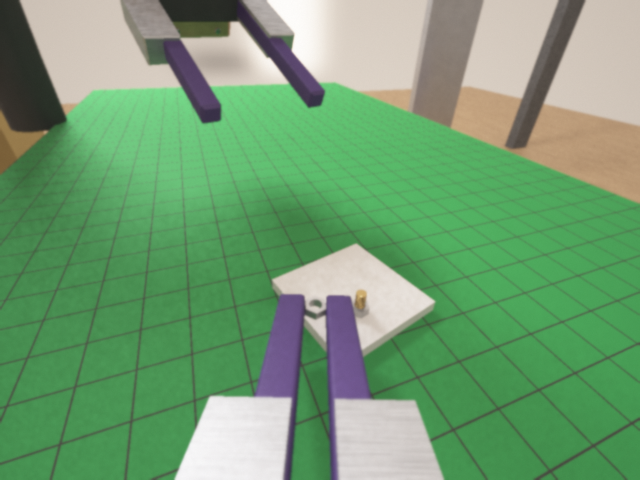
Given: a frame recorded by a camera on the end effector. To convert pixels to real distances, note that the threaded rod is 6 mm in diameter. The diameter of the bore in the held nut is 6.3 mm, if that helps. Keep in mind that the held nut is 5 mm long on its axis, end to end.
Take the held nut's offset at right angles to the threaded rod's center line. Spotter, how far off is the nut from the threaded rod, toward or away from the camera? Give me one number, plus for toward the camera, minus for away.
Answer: +17.8 mm

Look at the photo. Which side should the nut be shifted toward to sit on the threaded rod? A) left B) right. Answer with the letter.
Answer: B

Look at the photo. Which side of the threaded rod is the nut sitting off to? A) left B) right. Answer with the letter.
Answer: A
